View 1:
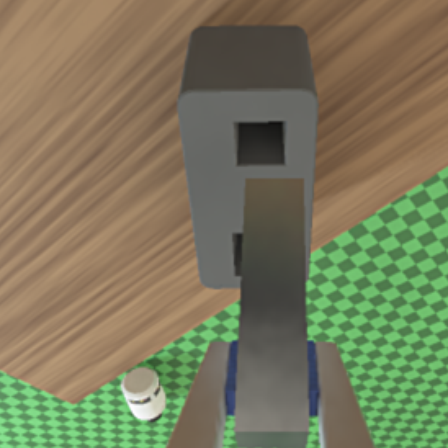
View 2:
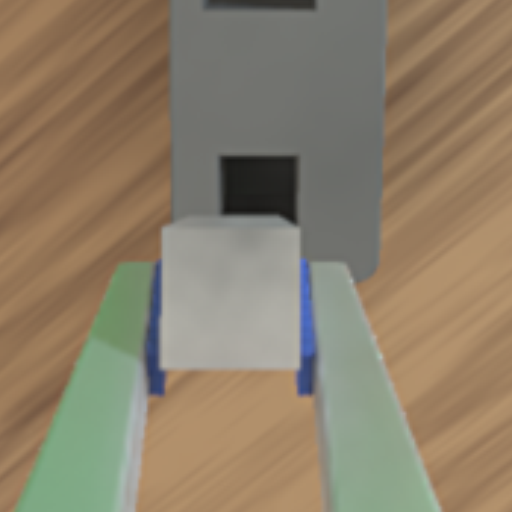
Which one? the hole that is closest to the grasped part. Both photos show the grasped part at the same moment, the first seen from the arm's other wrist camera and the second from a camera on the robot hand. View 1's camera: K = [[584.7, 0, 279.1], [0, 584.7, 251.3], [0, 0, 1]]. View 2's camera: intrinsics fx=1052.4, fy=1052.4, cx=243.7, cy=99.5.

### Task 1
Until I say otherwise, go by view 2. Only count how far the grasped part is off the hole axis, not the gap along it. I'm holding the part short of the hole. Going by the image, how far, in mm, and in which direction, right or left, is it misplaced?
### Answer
3.6 mm, left
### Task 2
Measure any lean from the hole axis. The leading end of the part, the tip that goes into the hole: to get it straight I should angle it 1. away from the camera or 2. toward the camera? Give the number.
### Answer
2
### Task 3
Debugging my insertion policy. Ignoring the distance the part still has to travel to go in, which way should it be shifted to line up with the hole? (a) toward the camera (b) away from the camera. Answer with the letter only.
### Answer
a
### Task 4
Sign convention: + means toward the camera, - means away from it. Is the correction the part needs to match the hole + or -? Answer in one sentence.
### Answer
The correction is +.
